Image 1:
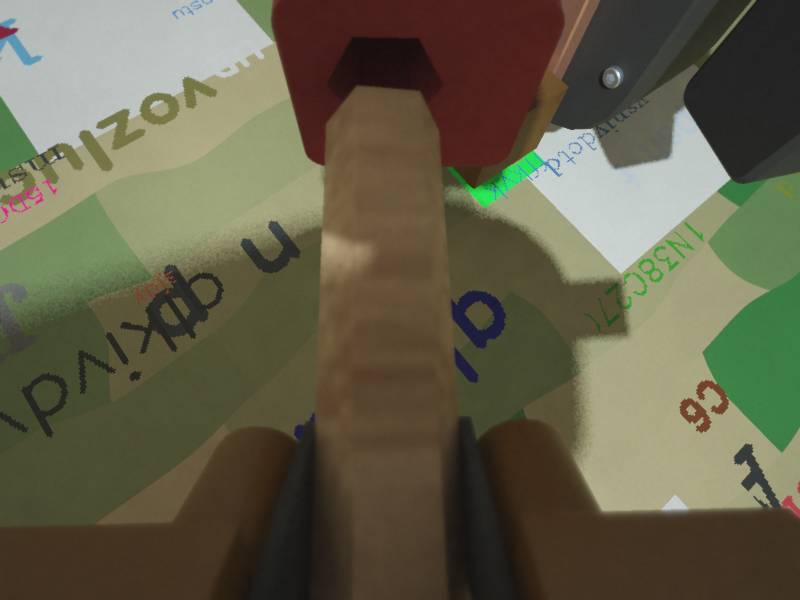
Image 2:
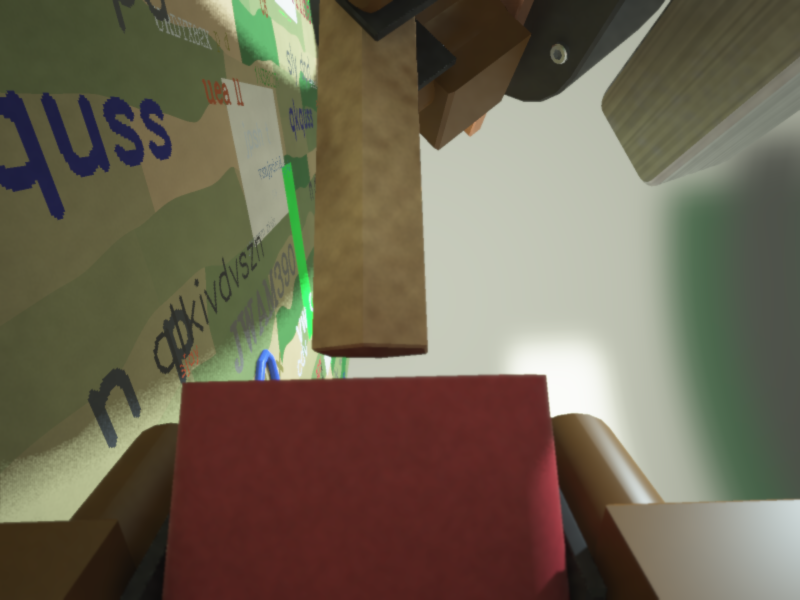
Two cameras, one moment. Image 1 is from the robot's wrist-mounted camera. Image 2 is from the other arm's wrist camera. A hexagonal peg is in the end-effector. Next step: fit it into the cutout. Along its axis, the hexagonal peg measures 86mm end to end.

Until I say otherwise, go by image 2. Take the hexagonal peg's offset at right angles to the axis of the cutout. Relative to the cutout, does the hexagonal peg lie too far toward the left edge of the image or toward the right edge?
It lies too far toward the left edge.
